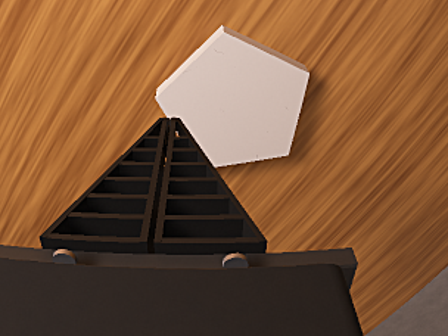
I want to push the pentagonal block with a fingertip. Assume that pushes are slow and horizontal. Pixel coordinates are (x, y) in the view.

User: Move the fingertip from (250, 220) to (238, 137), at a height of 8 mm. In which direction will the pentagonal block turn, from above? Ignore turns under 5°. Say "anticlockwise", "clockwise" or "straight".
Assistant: straight
